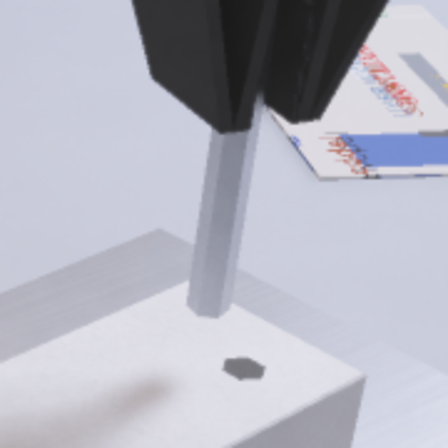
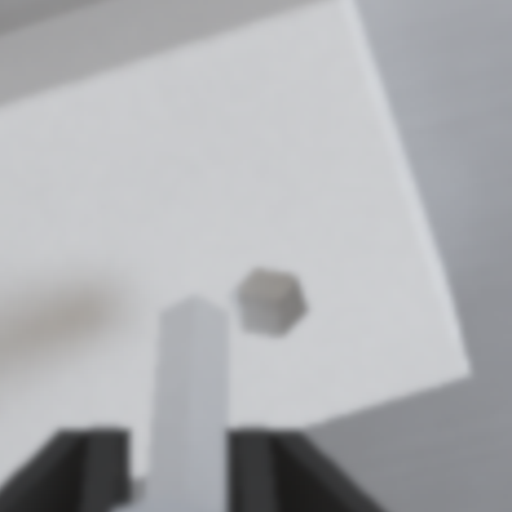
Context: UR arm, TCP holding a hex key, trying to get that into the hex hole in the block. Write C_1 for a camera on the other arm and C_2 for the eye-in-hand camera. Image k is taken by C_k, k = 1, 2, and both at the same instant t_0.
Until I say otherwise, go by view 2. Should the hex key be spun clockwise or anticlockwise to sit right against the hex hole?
anticlockwise
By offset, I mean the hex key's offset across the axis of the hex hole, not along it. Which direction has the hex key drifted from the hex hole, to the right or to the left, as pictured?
It has drifted to the left.
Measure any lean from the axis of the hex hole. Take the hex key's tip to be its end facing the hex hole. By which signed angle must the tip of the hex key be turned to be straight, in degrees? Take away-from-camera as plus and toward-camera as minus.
+2°
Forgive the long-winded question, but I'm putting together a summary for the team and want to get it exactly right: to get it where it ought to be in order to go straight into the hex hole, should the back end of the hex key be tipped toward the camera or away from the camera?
Toward
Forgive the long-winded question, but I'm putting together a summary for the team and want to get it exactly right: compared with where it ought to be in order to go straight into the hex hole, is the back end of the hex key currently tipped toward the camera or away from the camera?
Away
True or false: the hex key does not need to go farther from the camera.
False
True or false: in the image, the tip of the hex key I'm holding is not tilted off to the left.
True
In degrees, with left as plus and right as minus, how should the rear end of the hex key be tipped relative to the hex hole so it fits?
-2°
